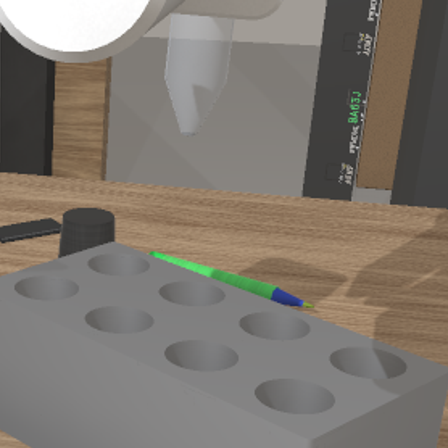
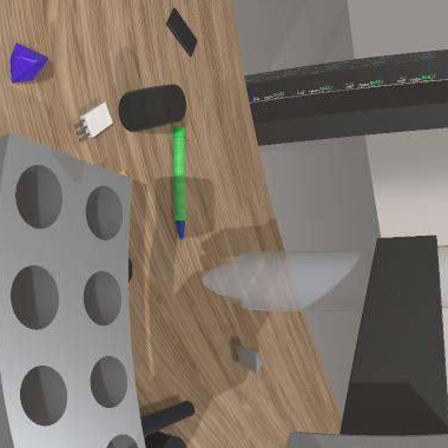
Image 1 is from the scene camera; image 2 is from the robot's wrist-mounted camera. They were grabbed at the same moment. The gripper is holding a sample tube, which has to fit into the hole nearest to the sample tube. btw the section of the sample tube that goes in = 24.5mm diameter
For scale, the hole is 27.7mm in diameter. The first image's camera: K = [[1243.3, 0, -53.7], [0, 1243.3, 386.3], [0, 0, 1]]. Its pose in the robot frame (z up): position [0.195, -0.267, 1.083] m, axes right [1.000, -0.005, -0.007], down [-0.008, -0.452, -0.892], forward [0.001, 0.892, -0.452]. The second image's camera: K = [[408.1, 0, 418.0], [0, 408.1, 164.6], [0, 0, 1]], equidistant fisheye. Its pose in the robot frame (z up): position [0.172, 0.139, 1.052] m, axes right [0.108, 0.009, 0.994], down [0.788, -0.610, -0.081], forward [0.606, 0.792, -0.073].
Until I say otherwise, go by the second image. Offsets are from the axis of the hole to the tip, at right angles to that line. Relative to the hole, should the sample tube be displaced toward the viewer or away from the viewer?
Toward the viewer

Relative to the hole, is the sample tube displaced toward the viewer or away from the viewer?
Away from the viewer

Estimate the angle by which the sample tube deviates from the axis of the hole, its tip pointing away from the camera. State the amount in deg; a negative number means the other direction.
-3

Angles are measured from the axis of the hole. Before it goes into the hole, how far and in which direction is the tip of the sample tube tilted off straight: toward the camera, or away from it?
3° toward the camera

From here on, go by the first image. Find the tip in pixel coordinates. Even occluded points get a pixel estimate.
[188, 134]

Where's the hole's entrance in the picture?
[192, 293]

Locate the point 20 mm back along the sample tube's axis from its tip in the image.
[194, 84]

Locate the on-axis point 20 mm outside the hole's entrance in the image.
[195, 248]

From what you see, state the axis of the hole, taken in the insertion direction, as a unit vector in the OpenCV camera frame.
[0.01, 0.89, 0.45]

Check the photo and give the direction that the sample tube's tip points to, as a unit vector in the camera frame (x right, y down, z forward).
[-0.04, 0.90, 0.43]

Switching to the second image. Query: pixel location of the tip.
[205, 279]

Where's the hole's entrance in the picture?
[103, 298]

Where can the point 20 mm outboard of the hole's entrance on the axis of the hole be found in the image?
[128, 302]

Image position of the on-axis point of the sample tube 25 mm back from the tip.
[255, 280]

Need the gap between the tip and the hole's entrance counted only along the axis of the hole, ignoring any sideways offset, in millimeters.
64.7

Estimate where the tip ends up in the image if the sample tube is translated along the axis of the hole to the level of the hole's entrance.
[109, 273]

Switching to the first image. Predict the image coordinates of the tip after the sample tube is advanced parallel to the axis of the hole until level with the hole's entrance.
[176, 281]
